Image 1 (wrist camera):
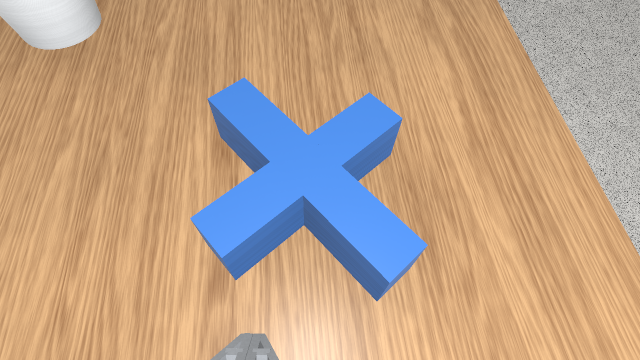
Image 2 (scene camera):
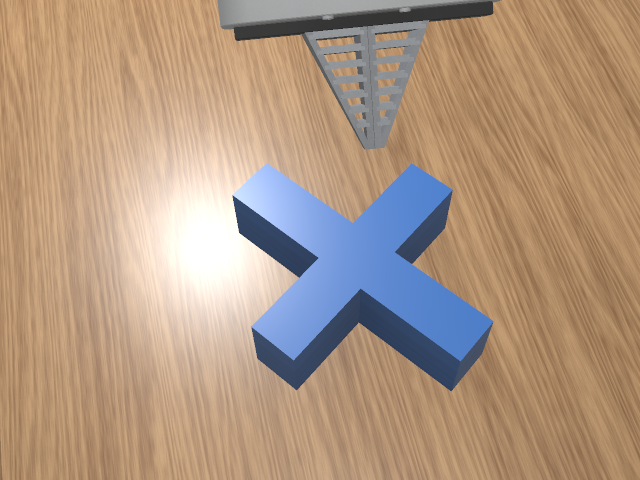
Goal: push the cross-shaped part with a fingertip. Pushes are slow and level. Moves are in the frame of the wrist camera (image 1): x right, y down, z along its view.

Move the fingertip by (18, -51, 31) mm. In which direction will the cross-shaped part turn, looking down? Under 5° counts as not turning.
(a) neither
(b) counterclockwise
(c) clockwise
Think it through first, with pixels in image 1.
The push goes from (253, 342) to (303, 203).
In image 1, it goes mostly up.
The center of mass is at (305, 181). Projected to the push's height, it's at (306, 187).
The push's line passes through the center of mass.
Pushing up, through the center of mass, slides it with almost no turn.
Answer: a

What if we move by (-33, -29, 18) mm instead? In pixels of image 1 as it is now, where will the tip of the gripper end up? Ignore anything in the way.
(185, 256)

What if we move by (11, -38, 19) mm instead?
(286, 235)

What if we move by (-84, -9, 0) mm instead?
(37, 318)
